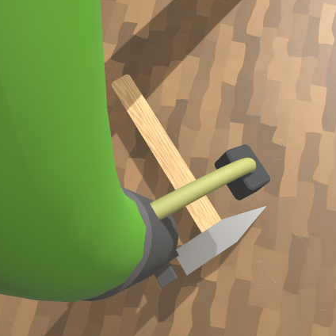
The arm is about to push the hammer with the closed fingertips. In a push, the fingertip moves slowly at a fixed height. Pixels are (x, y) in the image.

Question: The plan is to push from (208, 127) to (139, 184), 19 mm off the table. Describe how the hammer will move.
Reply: It slides, and turns counterclockwise by about 35° (seen from above).
